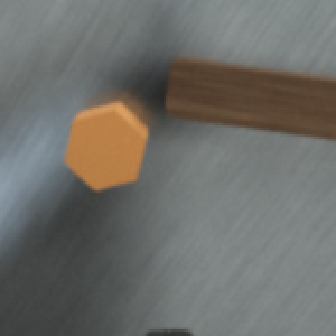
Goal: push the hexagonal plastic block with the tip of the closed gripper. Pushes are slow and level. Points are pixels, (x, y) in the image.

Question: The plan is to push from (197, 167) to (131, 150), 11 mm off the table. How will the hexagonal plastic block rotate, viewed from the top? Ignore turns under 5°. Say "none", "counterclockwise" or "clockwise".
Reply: none

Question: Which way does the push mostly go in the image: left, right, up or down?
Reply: left
